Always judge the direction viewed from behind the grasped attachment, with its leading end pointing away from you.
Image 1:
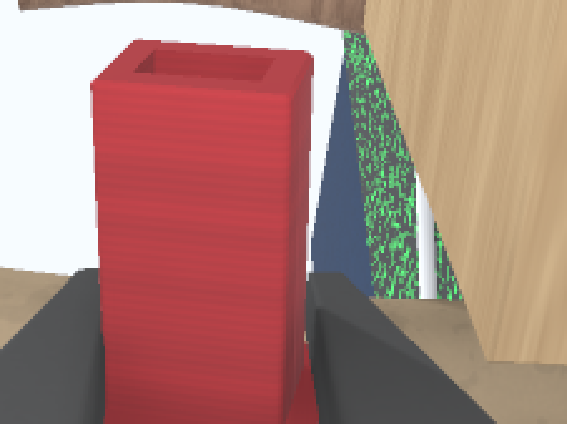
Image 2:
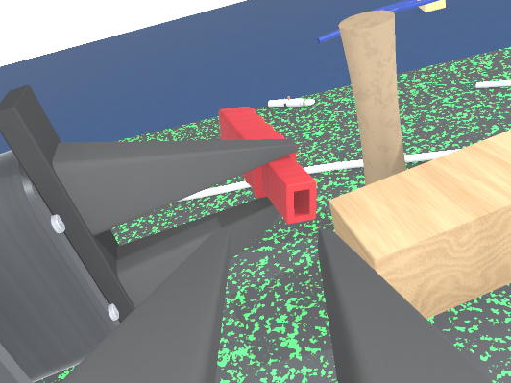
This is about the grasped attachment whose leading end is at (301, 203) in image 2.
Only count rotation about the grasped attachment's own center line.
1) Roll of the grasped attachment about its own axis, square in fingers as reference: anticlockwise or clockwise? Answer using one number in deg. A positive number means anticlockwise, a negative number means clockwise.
+14
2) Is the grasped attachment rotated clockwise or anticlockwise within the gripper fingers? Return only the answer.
anticlockwise
